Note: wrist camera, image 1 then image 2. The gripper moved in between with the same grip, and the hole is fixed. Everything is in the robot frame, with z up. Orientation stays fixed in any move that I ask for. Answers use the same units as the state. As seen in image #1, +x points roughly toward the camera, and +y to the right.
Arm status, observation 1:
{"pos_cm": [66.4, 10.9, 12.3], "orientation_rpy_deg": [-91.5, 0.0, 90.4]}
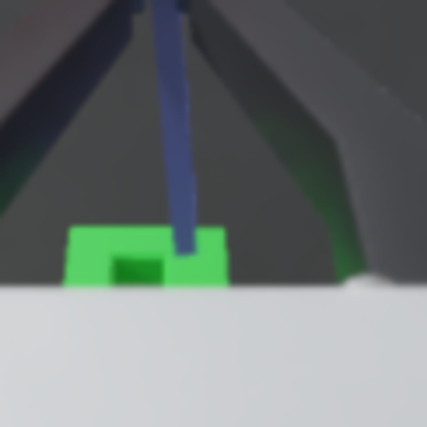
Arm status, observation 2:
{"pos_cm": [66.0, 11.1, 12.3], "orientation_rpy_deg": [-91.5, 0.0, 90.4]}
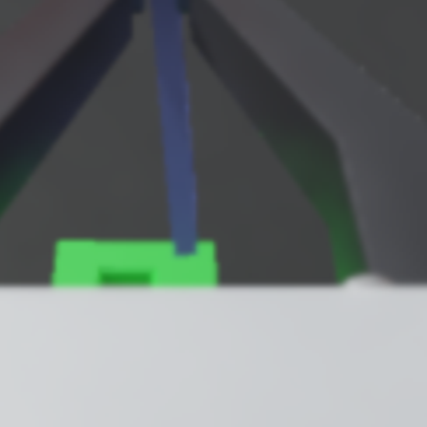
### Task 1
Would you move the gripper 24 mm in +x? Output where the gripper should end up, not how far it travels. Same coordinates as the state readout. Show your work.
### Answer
Now at [66.0, 11.1, 12.3]
Move by [2.4, 0.0, 0.0]
x: 66.0 + 2.4 = 68.4
y: 11.1 + 0.0 = 11.1
z: 12.3 + 0.0 = 12.3
Final answer: [68.4, 11.1, 12.3]
